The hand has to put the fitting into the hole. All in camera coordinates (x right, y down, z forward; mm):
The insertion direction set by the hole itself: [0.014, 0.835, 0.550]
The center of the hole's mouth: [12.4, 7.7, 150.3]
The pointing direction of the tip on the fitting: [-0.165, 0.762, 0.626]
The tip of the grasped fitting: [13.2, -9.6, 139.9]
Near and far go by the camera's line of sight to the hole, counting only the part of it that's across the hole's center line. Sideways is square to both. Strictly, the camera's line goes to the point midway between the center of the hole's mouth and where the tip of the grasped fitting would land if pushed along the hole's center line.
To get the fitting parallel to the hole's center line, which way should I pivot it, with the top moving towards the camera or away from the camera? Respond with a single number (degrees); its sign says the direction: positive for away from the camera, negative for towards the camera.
5.0

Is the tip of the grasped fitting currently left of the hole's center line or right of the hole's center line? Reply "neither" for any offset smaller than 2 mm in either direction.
neither

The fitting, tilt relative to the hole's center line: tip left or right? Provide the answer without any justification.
left

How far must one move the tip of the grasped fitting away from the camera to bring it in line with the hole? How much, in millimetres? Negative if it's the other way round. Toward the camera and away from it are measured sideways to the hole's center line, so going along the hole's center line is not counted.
-0.9
